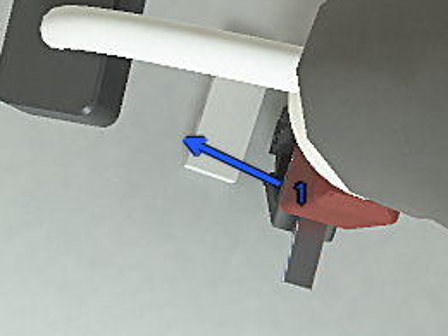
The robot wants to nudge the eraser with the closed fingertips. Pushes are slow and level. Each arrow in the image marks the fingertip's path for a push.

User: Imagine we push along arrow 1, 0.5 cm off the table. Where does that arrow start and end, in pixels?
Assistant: From (278, 183) to (187, 140)

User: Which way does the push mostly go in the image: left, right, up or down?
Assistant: left

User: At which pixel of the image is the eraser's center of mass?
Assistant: (229, 113)

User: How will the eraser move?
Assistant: It slides, and turns clockwise by about 55° (seen from above).
